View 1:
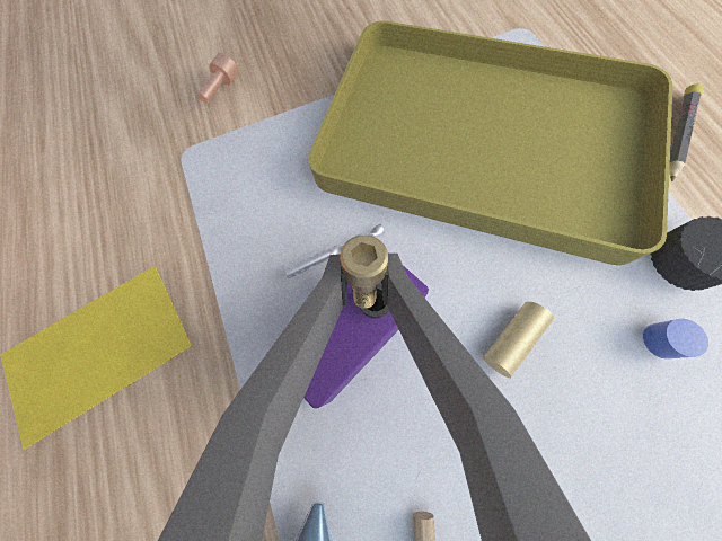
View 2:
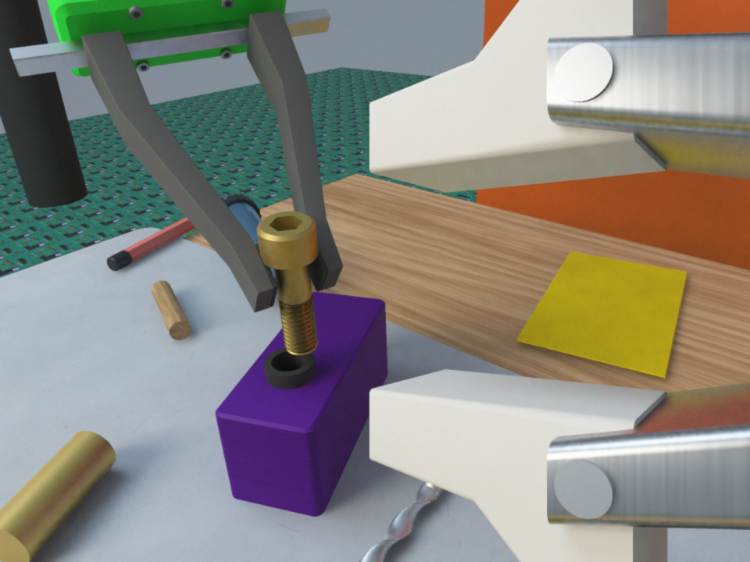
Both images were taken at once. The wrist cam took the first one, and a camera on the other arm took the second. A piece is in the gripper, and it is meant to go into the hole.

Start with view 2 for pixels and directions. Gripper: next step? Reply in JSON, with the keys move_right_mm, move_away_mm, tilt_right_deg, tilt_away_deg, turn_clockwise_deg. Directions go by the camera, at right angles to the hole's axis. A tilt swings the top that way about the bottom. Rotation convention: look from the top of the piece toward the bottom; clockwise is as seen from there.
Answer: {"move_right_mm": -5.1, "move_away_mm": -1.8, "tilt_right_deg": 1, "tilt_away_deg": 6, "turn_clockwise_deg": 0}
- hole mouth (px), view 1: (375, 299)
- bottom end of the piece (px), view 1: (364, 298)
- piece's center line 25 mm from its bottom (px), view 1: (364, 279)
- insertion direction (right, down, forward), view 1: [0.06, 0.32, 0.95]
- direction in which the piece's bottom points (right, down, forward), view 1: [0.01, 0.41, 0.91]
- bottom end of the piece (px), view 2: (301, 345)
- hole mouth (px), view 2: (289, 360)
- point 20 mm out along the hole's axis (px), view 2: (282, 313)
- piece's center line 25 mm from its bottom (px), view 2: (294, 289)
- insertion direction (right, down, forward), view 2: [0.04, 0.88, 0.47]
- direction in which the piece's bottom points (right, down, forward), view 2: [0.03, 0.83, 0.56]
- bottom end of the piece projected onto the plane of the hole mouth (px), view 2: (302, 356)
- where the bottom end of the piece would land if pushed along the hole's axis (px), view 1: (365, 300)
